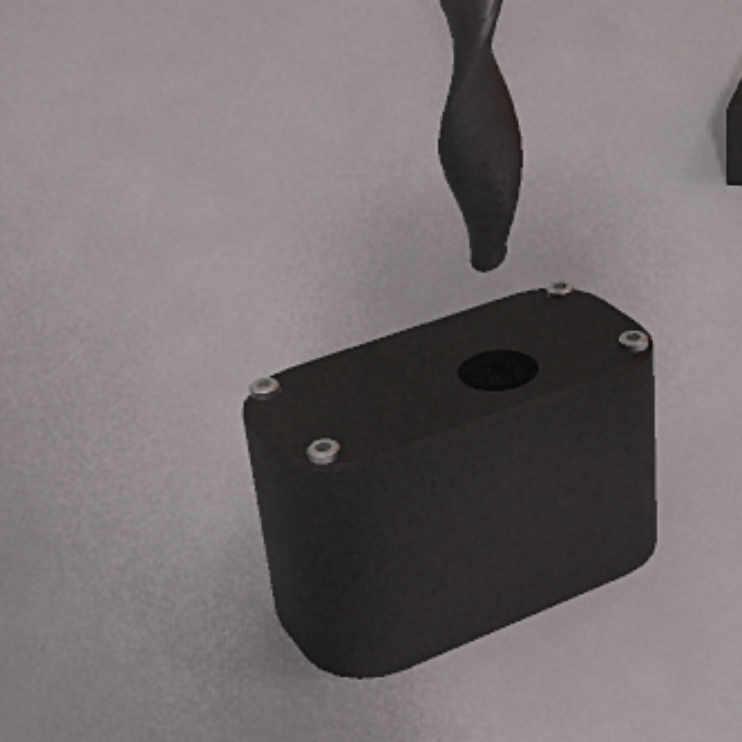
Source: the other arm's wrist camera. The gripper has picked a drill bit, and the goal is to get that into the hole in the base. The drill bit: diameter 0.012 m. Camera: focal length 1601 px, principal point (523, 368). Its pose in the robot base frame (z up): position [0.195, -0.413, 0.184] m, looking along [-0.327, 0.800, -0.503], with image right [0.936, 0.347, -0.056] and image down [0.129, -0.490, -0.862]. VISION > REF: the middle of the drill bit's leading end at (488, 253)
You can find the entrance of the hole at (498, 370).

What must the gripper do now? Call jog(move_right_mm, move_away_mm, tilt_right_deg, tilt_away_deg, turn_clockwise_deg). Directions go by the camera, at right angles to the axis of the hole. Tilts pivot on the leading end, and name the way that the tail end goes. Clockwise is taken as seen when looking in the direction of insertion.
jog(0.1, 0.1, 0, 0, 0)
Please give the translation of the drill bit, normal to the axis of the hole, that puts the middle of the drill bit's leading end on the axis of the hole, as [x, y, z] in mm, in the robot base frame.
[0.1, 0.1, 0.0]
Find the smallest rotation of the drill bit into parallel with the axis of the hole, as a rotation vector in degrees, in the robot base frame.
[0, 0, 0]
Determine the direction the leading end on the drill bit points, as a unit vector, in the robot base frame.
[0.00, 0.00, -1.00]
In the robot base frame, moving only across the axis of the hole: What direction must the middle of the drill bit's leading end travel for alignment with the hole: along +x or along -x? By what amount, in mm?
0 mm
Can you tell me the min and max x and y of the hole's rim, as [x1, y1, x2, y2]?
[457, 349, 538, 391]
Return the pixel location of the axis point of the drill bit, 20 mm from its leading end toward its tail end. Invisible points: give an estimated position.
(478, 126)
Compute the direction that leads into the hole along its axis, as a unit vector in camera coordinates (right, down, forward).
[0.06, 0.86, 0.50]
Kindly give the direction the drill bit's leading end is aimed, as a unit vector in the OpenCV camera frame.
[0.06, 0.86, 0.50]
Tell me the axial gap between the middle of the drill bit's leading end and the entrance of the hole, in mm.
20
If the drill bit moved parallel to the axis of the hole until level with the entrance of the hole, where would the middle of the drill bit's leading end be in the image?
(497, 370)
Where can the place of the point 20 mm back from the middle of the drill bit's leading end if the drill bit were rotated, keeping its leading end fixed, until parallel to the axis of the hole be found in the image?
(478, 126)
